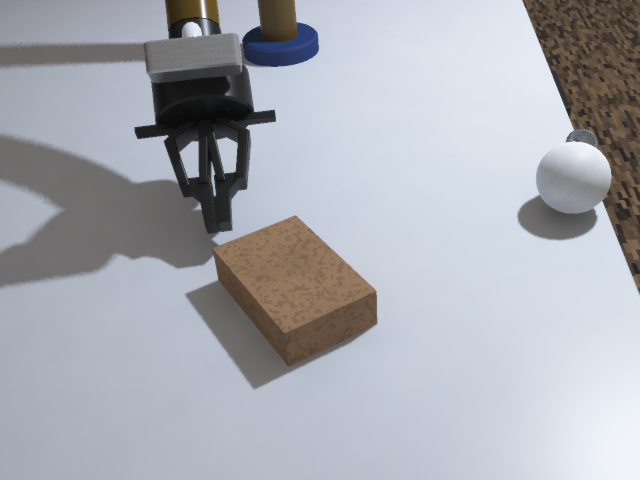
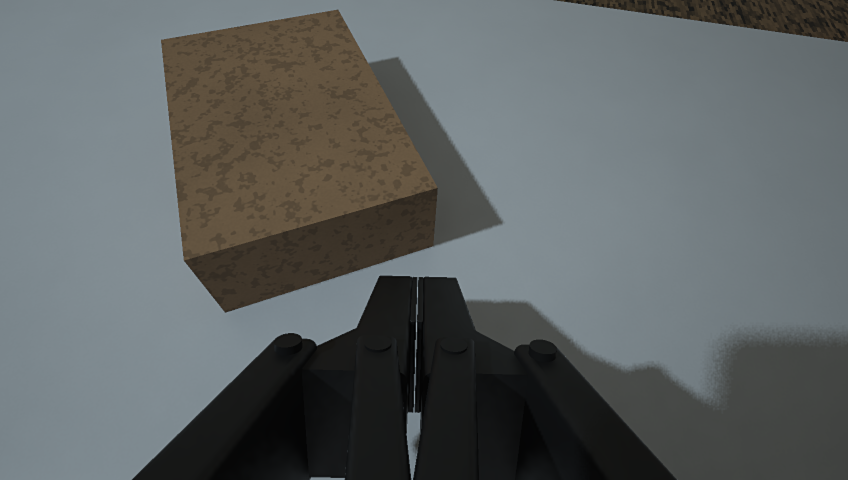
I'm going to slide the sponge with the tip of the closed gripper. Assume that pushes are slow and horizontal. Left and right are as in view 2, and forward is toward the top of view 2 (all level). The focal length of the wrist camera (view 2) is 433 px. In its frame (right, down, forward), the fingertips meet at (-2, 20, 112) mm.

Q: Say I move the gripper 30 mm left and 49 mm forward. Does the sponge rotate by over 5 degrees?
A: No.
